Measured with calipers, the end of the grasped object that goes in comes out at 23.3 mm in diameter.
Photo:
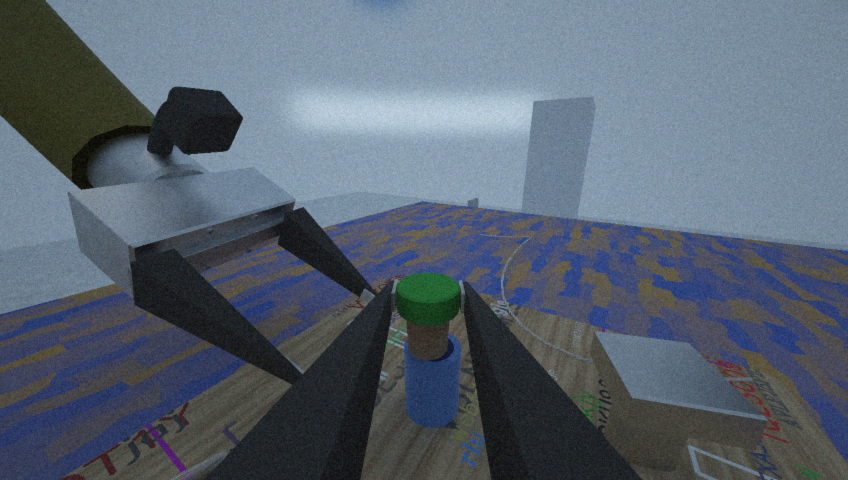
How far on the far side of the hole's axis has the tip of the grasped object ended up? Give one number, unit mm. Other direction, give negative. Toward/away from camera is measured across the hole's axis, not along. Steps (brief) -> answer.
Leading end at (427, 346), hole at (432, 346)
Gap along the axis ≈ 0.1 mm
Pushed straight in, it lands at (427, 346)
Its miss has a component of 0.7 px toward the camera
Scale that way ≈ 1.21 px/mm
Offset = 0.7 / 1.21 = 0.6 mm
So: -0.6
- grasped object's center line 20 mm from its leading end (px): (428, 314)
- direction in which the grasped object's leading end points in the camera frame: [-0.01, 0.96, 0.29]
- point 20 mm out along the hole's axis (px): (433, 314)
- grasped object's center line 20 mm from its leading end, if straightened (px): (428, 314)
